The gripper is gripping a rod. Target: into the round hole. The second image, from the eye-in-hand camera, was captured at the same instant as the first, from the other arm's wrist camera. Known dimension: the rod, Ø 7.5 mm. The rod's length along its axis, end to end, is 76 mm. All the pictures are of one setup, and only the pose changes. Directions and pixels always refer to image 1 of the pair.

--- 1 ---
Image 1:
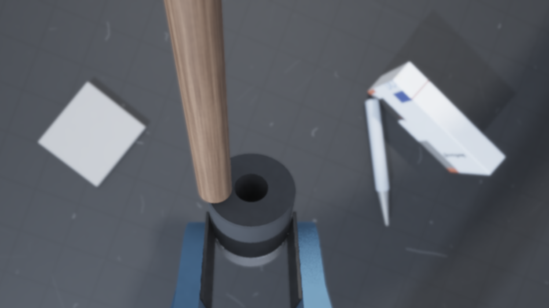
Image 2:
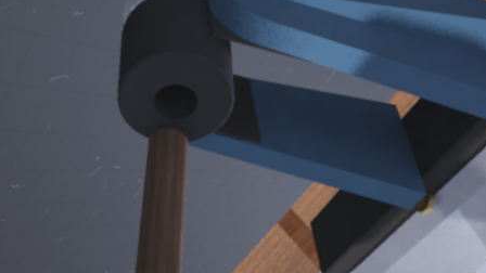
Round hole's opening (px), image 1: (251, 187)
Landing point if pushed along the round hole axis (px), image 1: (215, 193)
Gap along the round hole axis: 1.9 mm

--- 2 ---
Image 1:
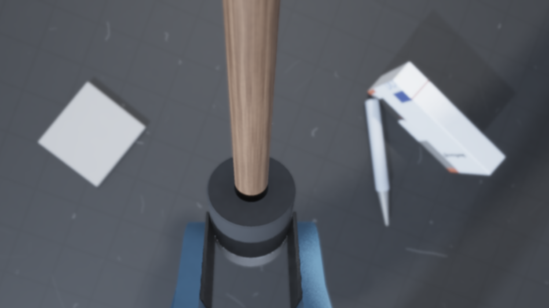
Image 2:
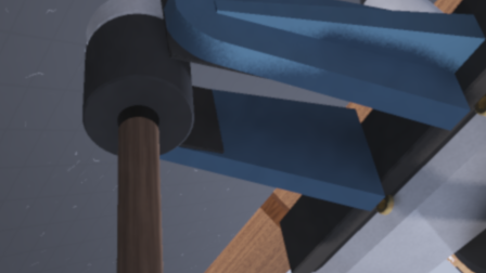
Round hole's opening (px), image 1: (251, 187)
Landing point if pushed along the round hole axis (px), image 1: (251, 187)
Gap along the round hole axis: 2.8 mm

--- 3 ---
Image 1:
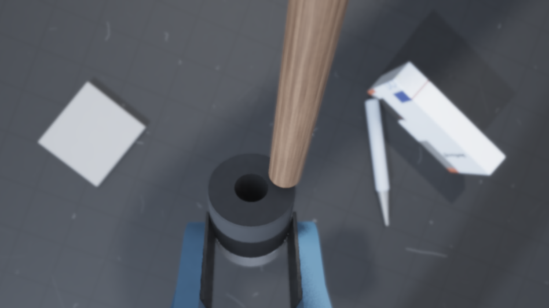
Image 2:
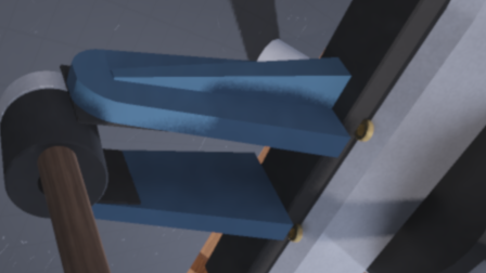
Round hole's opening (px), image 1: (251, 187)
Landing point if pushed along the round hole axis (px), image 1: (284, 180)
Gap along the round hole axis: 3.0 mm

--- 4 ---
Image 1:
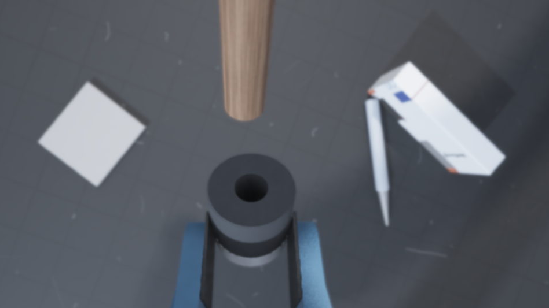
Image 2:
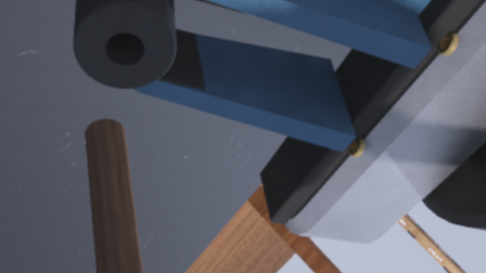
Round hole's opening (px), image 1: (251, 187)
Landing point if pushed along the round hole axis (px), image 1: (245, 175)
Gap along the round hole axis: 23.2 mm
